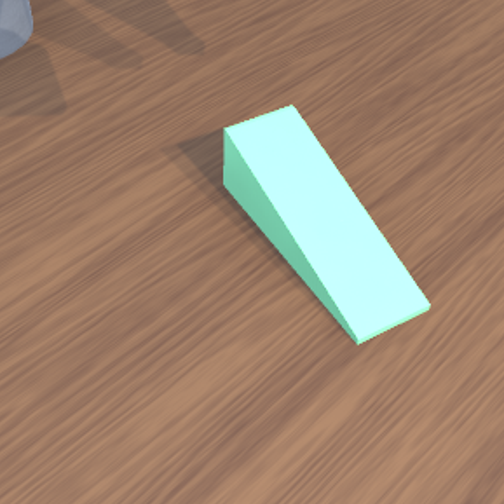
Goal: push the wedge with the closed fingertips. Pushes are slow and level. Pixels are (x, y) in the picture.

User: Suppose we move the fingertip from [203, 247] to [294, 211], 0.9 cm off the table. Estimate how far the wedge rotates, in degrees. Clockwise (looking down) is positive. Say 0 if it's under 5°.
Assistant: 0
